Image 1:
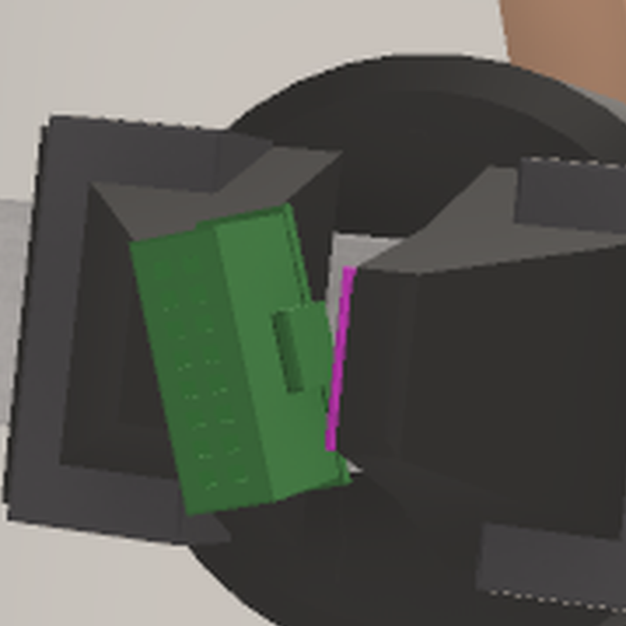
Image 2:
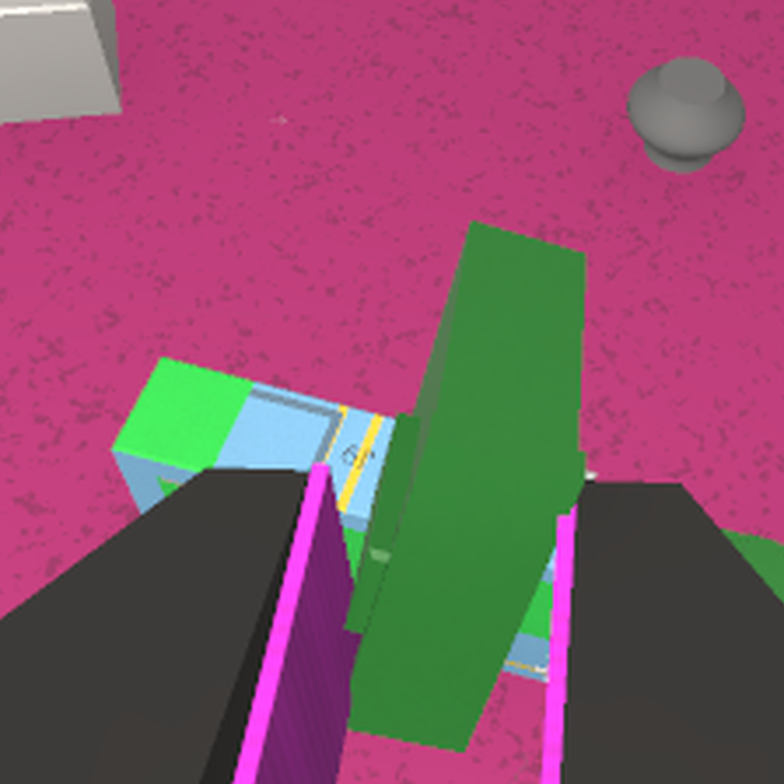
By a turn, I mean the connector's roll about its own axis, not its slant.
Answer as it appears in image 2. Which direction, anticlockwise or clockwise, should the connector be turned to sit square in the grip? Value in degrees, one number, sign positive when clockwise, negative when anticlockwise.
-17
